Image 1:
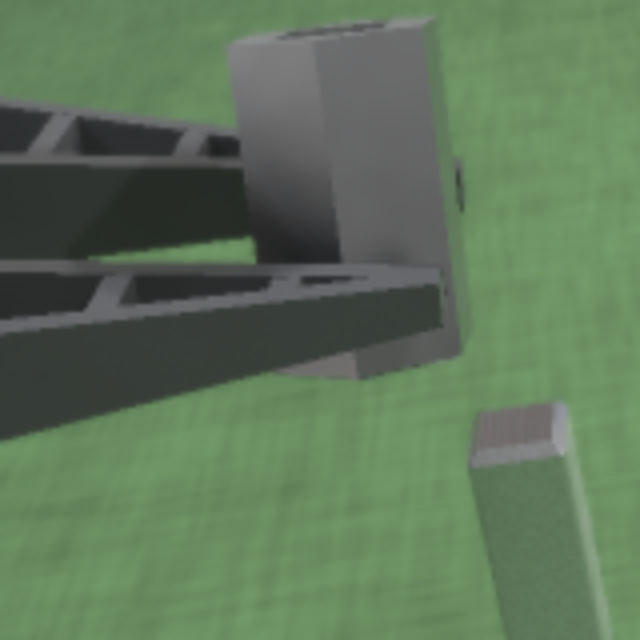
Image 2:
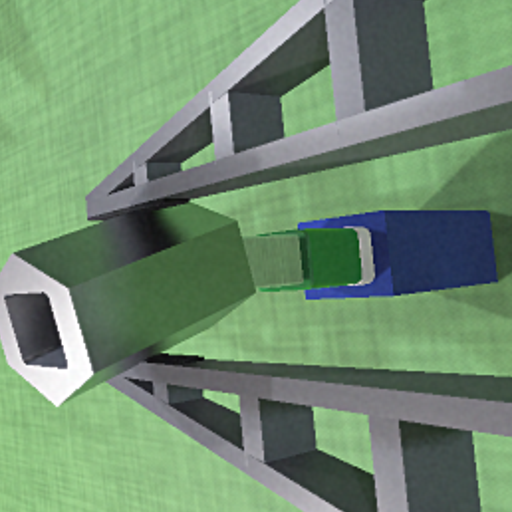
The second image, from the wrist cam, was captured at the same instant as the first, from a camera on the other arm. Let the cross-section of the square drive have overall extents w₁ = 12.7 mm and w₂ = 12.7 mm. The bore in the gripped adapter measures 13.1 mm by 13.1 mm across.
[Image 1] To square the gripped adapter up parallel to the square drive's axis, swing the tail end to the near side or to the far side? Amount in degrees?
Near side, 13°

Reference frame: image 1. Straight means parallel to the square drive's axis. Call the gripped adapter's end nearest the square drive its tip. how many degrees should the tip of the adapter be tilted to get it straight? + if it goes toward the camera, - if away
-13°

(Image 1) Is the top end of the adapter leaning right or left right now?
Right
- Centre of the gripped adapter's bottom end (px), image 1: (375, 352)
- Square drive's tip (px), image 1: (515, 425)
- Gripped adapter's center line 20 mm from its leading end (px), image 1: (355, 196)
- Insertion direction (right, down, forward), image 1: [0.15, 0.91, 0.39]
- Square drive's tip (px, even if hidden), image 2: (176, 268)
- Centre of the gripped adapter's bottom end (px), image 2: (194, 261)
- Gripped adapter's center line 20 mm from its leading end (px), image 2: (122, 292)
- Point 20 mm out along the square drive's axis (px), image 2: (114, 272)
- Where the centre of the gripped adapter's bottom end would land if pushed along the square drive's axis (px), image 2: (237, 259)
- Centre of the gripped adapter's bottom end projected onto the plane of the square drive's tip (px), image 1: (397, 444)

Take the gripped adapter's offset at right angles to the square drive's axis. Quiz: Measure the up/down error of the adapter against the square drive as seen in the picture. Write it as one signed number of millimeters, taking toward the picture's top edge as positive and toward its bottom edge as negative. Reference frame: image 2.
+1 mm

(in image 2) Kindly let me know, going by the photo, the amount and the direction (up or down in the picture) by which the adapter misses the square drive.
Up, 1 mm

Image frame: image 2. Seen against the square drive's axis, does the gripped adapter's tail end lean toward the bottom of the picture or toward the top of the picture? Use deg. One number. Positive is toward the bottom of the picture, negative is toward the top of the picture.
14

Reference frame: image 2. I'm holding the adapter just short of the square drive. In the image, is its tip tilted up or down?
Up
